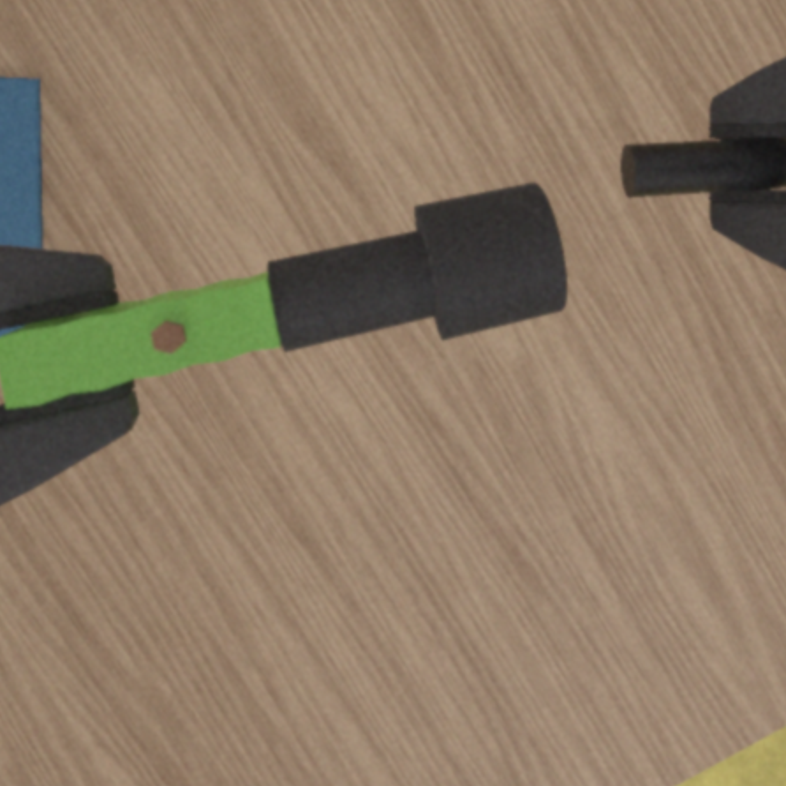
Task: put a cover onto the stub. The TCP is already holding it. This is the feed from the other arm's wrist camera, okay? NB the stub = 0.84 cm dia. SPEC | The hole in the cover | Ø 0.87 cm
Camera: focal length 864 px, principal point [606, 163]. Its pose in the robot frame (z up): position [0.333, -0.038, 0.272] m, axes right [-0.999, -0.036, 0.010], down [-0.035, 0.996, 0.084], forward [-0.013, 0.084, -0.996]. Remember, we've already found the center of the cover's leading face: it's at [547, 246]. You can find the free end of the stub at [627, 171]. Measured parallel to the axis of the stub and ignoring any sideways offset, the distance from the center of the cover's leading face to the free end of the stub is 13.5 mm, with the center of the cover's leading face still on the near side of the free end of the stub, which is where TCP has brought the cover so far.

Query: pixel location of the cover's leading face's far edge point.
[534, 245]
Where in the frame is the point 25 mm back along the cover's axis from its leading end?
[378, 283]
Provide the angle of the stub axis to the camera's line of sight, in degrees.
74
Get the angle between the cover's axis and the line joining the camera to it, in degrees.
78
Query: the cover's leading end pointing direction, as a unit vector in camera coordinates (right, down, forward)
[0.94, -0.18, 0.29]
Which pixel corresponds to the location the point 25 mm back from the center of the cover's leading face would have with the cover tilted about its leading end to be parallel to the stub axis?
[375, 259]
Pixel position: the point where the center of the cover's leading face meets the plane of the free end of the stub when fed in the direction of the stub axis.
[634, 239]
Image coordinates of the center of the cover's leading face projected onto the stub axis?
[542, 175]
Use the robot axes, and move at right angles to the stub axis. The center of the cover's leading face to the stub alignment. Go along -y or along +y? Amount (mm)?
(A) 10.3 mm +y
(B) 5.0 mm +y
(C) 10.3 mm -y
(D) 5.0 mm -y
C
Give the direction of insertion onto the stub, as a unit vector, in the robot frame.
[-0.97, -0.07, -0.24]
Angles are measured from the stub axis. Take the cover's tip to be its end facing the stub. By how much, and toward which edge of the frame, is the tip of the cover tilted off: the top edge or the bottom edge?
8° toward the top edge
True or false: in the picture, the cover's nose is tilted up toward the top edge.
True
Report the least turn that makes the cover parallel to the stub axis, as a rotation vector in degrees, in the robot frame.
[2, 4, -7]
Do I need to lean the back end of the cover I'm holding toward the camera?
No.
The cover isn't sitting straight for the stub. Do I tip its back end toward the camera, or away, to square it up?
Away
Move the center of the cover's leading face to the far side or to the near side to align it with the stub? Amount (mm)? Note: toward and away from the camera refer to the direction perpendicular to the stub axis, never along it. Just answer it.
1.1 mm to the far side
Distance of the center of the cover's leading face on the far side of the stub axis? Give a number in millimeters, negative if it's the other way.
-1.1
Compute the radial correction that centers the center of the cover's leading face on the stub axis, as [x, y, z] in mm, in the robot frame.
[1.3, -10.3, -2.5]
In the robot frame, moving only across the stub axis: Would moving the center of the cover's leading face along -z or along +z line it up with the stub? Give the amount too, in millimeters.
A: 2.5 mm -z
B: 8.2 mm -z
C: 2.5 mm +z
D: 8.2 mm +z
A
